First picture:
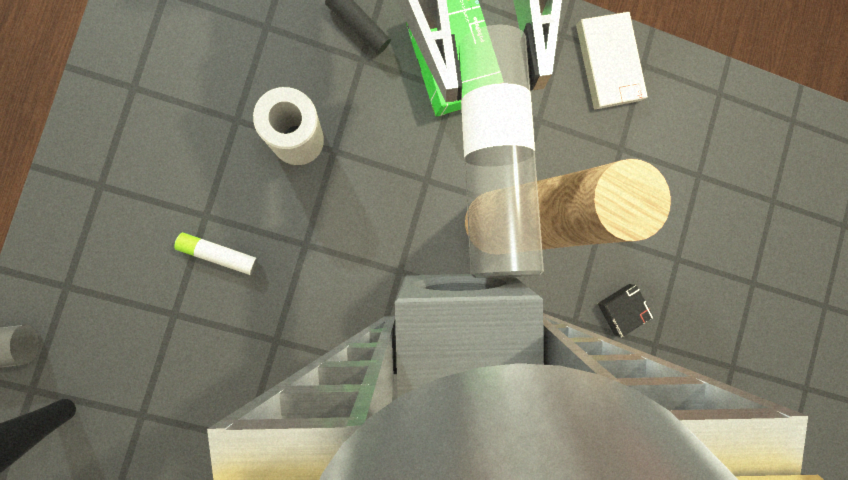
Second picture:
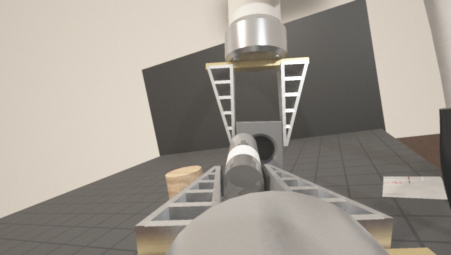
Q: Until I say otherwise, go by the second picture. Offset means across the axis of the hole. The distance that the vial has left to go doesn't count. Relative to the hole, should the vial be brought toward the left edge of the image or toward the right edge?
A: It should be brought toward the right edge.

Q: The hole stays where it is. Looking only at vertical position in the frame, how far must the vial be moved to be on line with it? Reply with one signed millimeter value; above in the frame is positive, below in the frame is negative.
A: -4.1 mm

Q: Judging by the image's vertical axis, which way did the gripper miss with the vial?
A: Up

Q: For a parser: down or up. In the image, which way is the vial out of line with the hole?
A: up

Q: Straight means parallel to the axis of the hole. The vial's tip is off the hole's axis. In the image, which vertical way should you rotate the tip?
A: Down

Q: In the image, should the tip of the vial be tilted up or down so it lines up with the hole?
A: down

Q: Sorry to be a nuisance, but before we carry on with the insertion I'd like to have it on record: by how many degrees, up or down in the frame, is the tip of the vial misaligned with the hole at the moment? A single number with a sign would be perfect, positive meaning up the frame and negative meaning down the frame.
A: +11°
